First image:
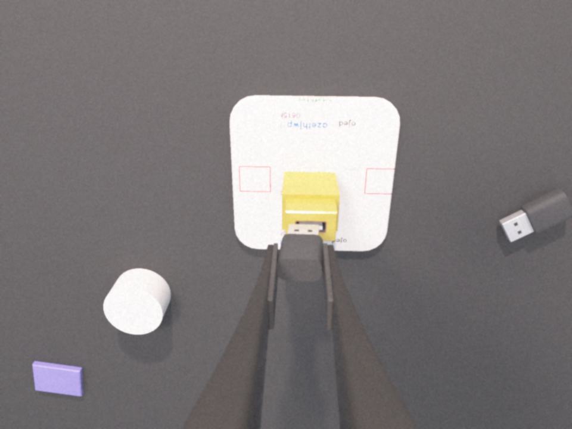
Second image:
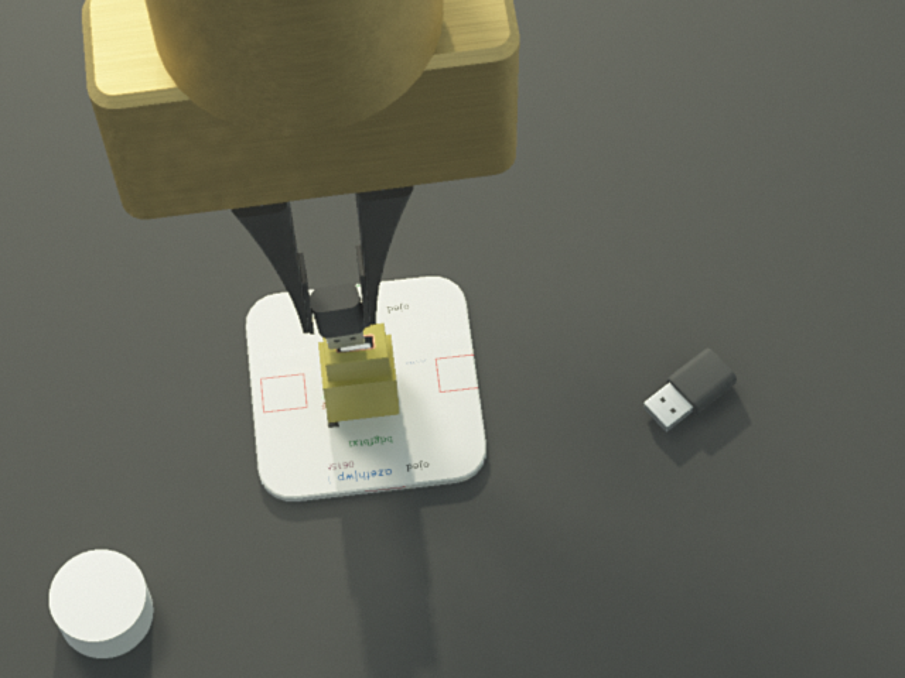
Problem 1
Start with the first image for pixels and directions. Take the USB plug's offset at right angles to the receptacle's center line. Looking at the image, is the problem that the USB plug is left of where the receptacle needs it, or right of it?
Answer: It's left of it.
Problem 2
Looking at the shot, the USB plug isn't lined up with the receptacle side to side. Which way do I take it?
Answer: Right
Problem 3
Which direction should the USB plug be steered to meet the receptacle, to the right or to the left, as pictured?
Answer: It should be steered to the right.
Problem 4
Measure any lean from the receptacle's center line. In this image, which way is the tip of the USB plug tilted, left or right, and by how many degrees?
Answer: Right, 3.6 degrees
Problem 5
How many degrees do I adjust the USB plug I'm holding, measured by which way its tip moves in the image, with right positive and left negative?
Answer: -3.6°
